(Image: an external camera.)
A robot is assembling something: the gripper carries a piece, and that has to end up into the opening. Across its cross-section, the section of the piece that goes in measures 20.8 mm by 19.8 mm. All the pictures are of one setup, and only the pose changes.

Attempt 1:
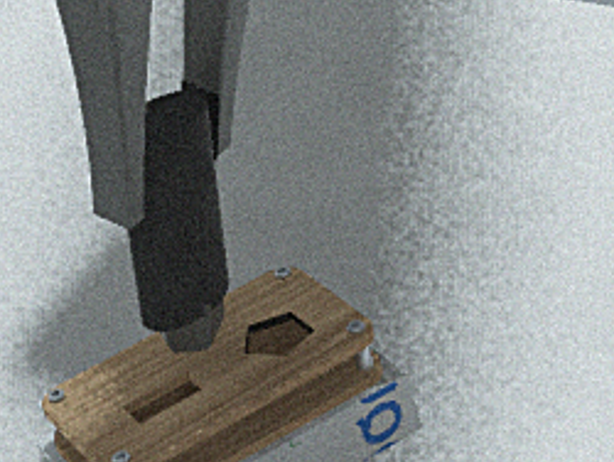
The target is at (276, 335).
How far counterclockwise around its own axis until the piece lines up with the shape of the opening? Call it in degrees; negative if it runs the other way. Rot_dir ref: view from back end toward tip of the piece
-24.5
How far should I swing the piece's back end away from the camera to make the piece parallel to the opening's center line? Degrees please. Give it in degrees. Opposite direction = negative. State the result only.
-0.6
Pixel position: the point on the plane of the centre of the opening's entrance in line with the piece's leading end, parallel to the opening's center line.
(195, 355)
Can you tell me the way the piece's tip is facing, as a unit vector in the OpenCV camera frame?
[0.13, 0.81, 0.57]

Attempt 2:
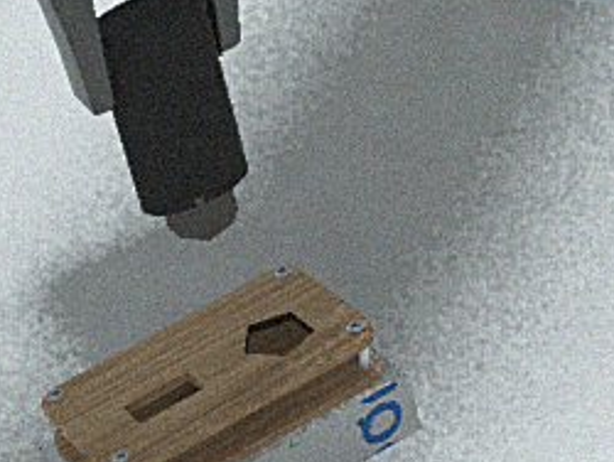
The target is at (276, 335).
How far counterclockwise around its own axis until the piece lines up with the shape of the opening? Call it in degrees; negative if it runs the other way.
5.5
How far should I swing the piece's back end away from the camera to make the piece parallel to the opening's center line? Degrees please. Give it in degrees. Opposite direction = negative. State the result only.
0.1
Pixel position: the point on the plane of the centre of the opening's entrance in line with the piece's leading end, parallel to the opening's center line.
(225, 298)
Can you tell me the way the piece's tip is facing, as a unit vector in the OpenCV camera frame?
[0.25, 0.77, 0.58]

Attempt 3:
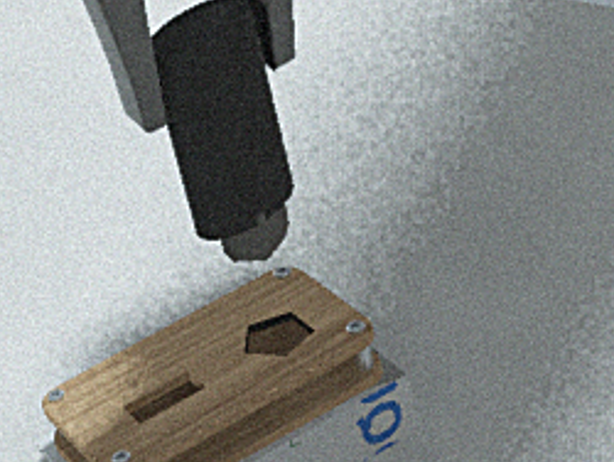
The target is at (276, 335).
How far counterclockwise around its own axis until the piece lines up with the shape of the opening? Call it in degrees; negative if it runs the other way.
-11.9
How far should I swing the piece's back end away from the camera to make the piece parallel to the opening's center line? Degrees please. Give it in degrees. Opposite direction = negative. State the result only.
0.0
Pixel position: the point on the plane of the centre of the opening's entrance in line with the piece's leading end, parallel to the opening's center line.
(276, 329)
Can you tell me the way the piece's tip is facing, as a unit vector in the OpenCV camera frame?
[0.24, 0.78, 0.58]

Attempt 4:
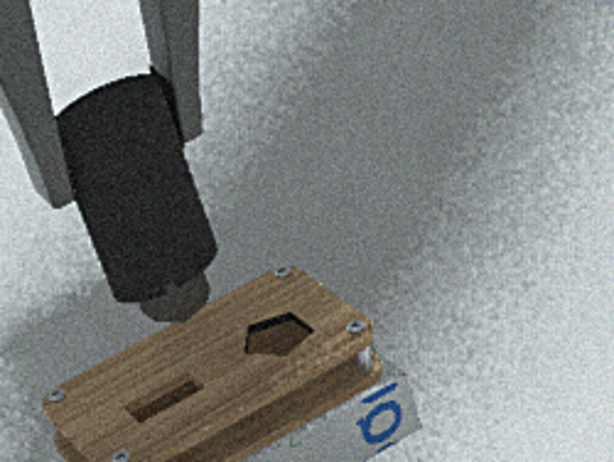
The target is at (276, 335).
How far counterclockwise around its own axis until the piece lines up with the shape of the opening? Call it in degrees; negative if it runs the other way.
3.9
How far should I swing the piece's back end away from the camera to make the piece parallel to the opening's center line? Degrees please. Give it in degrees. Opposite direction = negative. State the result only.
1.6
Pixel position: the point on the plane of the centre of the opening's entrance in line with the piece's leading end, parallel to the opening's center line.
(187, 334)
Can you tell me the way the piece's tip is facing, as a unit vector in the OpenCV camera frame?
[0.30, 0.74, 0.60]

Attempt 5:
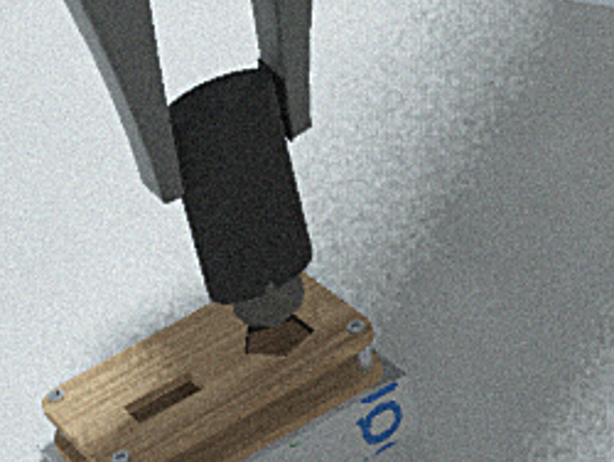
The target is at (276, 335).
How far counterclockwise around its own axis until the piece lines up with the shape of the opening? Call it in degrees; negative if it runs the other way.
0.0
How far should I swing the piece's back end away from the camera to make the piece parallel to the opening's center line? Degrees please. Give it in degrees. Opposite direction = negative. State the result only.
0.0
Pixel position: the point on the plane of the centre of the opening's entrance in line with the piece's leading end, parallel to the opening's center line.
(276, 335)
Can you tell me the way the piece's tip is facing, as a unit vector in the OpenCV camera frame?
[0.24, 0.78, 0.58]

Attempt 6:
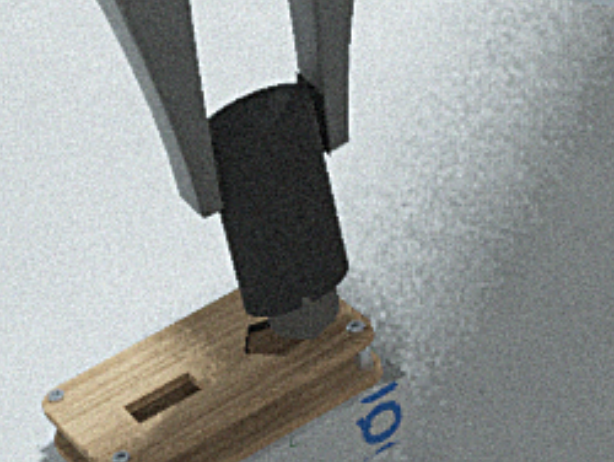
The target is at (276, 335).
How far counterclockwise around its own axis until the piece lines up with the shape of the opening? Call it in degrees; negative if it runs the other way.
0.0
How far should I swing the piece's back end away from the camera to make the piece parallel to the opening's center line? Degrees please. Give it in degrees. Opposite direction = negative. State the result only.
0.6
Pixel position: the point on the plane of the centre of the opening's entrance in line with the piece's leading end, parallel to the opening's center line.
(307, 332)
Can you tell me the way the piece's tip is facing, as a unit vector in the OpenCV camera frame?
[0.24, 0.77, 0.59]

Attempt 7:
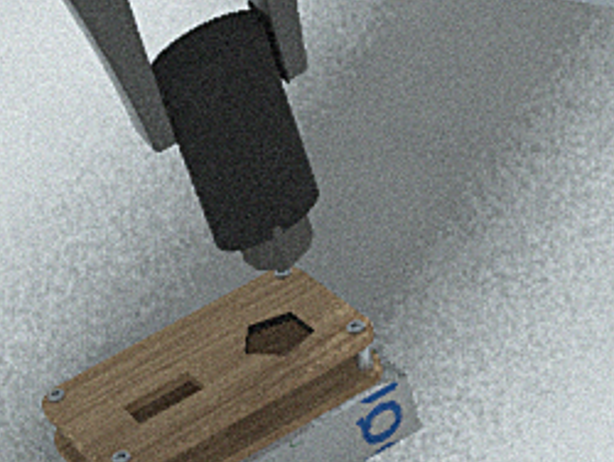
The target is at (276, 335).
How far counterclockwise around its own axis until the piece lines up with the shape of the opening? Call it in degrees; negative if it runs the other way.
-1.0
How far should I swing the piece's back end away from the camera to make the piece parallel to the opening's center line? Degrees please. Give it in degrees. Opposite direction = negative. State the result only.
1.8
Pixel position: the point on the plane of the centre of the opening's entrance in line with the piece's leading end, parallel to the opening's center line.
(298, 326)
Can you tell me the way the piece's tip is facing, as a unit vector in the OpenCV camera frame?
[0.32, 0.74, 0.60]

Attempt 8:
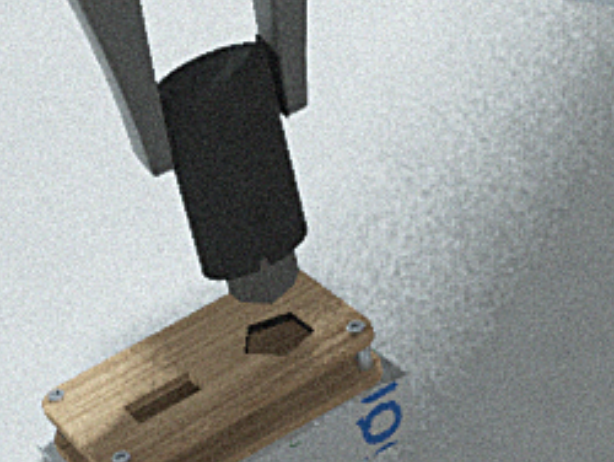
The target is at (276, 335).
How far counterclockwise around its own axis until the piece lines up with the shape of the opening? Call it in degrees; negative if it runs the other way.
0.0
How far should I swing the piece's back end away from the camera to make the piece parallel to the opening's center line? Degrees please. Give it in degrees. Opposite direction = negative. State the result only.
0.0
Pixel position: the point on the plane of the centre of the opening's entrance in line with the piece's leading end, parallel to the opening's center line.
(277, 335)
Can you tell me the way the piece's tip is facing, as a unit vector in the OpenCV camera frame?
[0.24, 0.78, 0.58]
